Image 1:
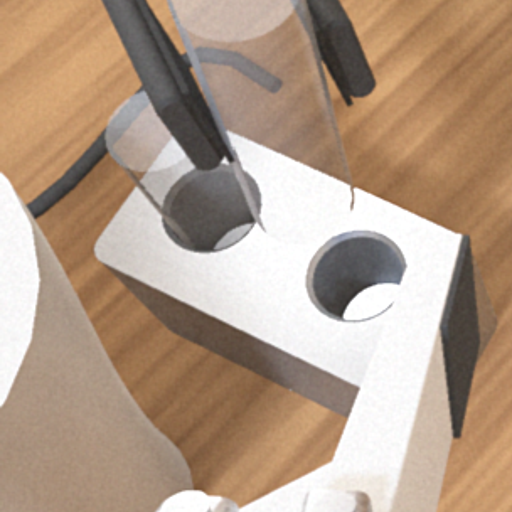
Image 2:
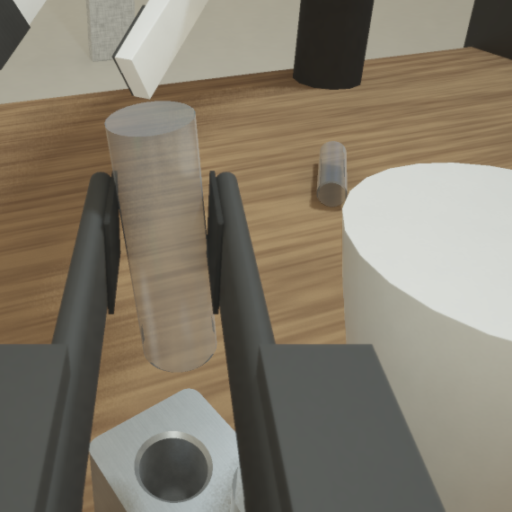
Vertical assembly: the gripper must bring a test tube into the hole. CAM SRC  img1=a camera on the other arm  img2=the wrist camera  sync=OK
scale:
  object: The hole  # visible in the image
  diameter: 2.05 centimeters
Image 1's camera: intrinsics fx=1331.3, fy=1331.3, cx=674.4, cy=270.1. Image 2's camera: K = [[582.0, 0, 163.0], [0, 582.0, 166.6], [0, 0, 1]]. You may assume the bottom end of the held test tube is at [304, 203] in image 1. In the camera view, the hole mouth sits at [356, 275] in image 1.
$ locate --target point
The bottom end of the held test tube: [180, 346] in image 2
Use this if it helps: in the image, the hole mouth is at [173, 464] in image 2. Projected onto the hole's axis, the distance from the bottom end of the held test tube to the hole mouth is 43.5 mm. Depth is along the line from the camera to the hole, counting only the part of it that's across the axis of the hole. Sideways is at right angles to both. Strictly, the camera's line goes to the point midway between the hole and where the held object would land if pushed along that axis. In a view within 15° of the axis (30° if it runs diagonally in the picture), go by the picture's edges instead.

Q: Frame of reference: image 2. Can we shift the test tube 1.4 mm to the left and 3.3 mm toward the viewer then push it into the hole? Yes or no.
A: No. Tilt the test tube's tail end 6.4 degrees to the right, pivoting on its tip. Then make that move, and guide it straight in.

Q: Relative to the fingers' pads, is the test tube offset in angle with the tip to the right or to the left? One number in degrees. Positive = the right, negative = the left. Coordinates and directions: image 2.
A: 6.4
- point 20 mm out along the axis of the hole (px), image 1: [334, 237]
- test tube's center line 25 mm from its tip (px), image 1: [282, 134]
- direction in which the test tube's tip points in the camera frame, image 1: [-0.09, 0.45, 0.89]
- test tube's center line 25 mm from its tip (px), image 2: [170, 271]
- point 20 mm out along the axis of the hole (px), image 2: [174, 417]
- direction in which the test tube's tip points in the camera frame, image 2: [0.11, 0.89, 0.45]
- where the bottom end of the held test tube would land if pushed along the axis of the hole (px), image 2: [178, 455]
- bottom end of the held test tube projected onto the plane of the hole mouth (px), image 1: [356, 289]
